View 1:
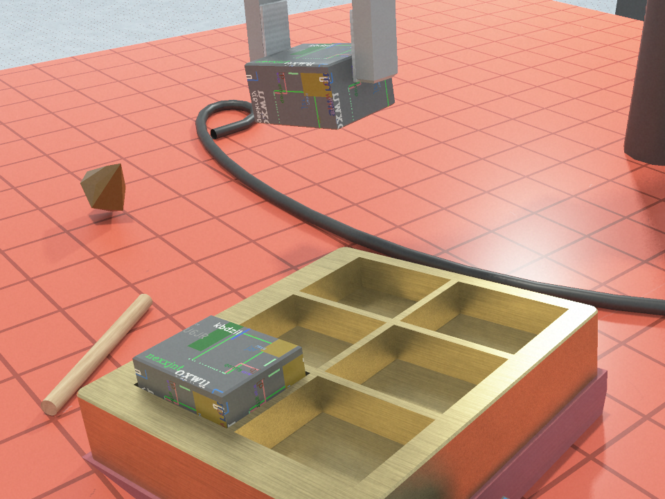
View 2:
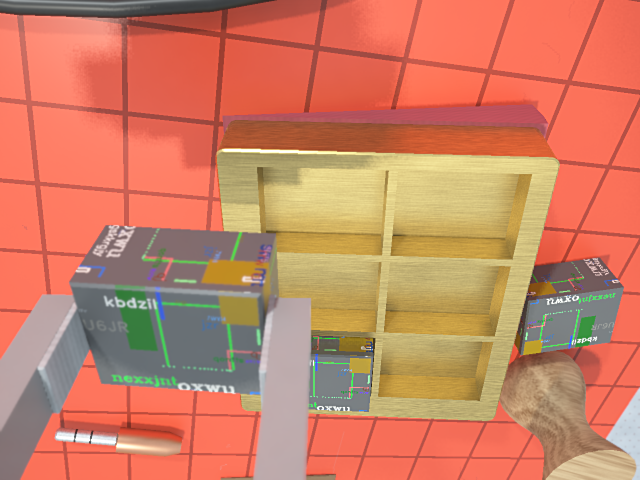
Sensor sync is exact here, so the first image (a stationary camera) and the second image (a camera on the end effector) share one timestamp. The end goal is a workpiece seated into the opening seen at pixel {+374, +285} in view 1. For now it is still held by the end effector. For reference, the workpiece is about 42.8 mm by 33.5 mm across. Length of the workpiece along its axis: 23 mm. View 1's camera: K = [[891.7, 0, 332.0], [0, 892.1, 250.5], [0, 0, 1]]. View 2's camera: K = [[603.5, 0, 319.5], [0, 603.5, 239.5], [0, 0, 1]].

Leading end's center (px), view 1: [324, 114]
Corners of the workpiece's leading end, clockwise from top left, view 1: [257, 123], [313, 100], [392, 104], [337, 129]
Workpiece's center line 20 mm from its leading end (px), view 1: [316, 62]
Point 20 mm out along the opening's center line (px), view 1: [369, 236]
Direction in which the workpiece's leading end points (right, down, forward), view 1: [0.15, 0.91, 0.38]
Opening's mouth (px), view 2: [322, 213]
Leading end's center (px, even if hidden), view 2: [198, 279]
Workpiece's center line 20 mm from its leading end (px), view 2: [177, 333]
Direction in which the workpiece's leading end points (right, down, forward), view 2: [0.08, -0.59, 0.80]
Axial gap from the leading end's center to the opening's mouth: 59.3 mm
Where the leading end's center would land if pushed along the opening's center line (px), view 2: [235, 172]
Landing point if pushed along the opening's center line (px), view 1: [340, 255]
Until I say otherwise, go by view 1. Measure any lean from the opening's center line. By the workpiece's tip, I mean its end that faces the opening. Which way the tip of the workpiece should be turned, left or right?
It should be turned to the left.
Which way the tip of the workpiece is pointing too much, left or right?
It points too much to the right.
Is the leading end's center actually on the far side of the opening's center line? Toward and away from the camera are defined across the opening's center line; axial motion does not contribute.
Yes
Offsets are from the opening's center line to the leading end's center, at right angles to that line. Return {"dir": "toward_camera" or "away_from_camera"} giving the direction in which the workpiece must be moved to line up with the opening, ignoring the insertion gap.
{"dir": "toward_camera"}
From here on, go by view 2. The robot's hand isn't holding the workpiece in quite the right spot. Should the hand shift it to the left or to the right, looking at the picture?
It should shift it to the right.
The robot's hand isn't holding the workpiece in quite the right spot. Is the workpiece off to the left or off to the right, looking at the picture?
It's off to the left.
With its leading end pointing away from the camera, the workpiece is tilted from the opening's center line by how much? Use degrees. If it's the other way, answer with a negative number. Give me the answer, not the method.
-2
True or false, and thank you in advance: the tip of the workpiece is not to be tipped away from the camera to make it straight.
False
